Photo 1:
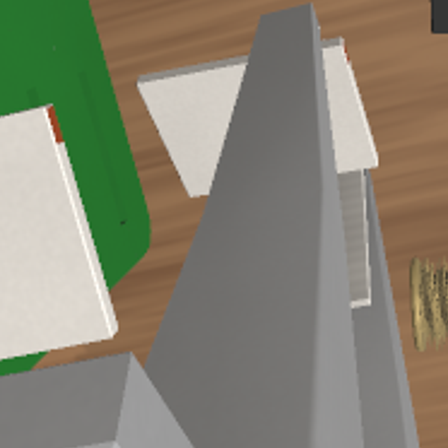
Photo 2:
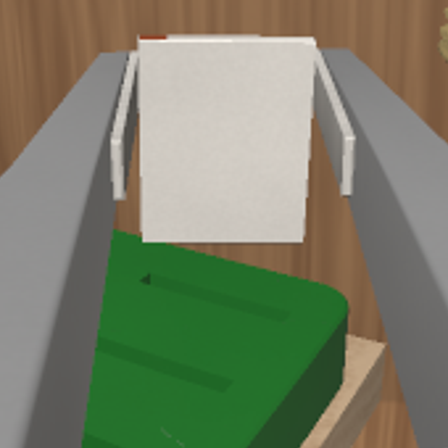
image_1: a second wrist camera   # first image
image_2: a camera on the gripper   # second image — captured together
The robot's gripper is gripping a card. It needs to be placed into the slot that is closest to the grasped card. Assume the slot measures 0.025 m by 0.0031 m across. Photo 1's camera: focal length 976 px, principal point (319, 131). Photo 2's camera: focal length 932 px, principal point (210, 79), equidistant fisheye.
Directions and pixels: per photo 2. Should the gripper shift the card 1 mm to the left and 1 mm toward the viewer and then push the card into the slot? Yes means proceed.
No. Swing the card's rear end 3° away from the viewer, pivoting on its leading end. Twist it 29° clockwise, as seen from its rear end. Then make that move, and guide it straight in.
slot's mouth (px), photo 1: (103, 148)
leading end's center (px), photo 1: (164, 139)
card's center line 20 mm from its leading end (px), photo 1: (285, 117)
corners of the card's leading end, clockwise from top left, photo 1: (137, 75), (190, 188), (188, 197), (135, 84)
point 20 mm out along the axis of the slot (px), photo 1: (222, 120)
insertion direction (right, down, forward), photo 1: [-0.96, 0.22, 0.18]
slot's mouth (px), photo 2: (213, 297)
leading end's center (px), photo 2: (222, 240)
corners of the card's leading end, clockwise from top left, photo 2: (142, 236), (301, 236), (303, 243), (141, 243)
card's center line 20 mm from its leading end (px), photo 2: (225, 118)
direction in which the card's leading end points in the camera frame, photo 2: [-0.01, 0.93, 0.38]
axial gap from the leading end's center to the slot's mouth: 10 mm
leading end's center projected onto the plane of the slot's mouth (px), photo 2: (222, 294)
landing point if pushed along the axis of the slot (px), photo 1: (107, 152)
